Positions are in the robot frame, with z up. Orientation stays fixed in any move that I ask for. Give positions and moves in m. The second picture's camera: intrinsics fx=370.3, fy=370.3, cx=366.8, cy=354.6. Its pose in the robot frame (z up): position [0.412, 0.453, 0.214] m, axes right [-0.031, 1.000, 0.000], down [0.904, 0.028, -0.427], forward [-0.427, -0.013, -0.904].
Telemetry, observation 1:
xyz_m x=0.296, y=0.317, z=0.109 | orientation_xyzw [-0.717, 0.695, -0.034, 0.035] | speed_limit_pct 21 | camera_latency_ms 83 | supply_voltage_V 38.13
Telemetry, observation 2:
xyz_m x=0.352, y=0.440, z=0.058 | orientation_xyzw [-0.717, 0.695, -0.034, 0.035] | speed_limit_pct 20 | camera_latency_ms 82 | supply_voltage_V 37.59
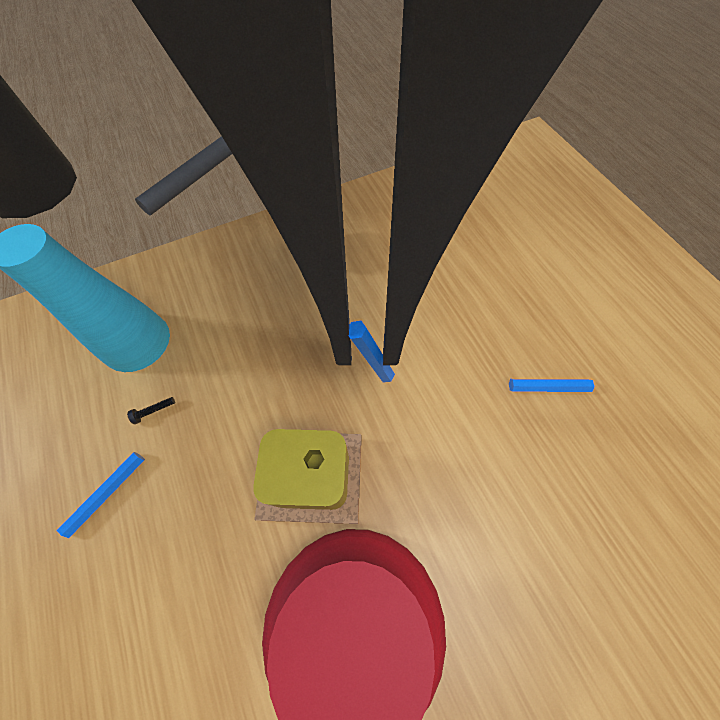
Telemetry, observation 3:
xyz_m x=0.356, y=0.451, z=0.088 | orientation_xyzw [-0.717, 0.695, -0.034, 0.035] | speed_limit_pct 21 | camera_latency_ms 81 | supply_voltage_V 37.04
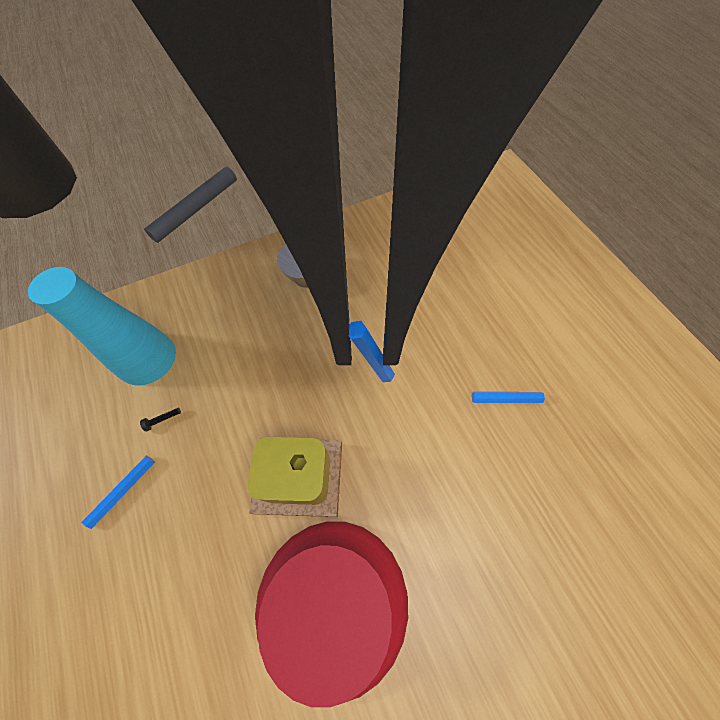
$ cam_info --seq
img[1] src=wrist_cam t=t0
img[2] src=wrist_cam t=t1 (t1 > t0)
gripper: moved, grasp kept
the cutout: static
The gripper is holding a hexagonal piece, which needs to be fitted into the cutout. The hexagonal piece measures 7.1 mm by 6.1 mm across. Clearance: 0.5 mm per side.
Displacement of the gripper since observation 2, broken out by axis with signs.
x=0.004, y=0.011, z=0.030

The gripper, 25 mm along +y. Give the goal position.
x=0.356, y=0.476, z=0.088
